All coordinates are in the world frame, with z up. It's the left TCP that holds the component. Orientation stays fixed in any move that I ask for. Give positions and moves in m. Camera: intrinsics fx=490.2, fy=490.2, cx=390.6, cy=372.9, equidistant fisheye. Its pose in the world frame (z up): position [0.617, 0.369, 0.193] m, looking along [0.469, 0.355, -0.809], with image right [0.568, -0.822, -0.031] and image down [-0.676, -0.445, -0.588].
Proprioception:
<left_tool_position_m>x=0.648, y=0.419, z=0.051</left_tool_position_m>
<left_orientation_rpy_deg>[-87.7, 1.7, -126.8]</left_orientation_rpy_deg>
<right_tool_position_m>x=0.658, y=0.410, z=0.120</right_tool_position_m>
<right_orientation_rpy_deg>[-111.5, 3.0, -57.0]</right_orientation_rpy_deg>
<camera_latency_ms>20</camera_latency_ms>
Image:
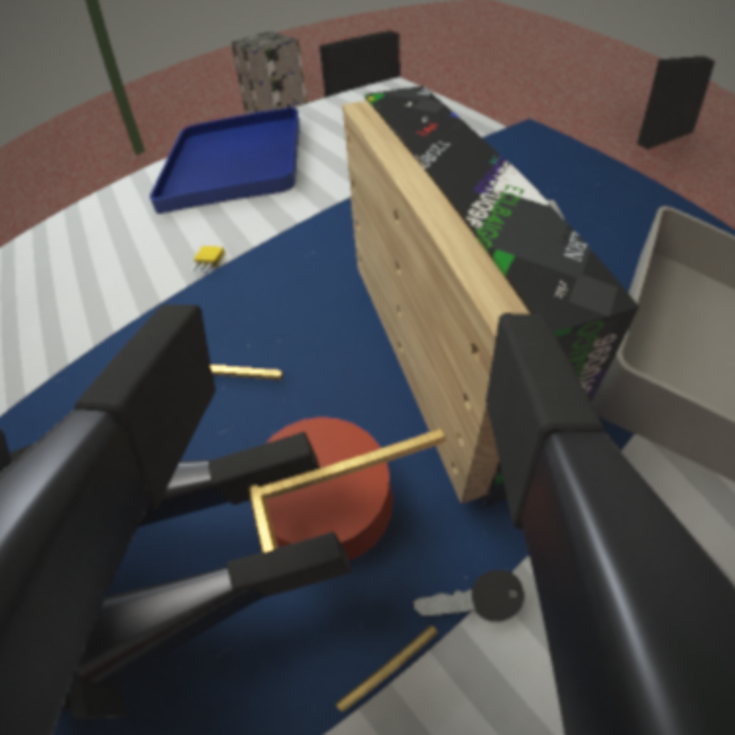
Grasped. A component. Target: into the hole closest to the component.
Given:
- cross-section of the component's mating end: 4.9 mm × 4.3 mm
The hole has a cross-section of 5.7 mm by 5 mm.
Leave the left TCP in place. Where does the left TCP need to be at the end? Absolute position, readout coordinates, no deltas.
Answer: x=0.648, y=0.419, z=0.051
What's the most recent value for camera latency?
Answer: 20 ms
